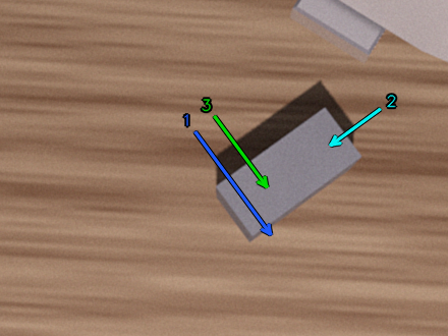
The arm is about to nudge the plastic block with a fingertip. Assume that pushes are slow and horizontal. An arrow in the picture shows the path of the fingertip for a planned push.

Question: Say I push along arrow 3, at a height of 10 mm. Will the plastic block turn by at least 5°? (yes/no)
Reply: yes
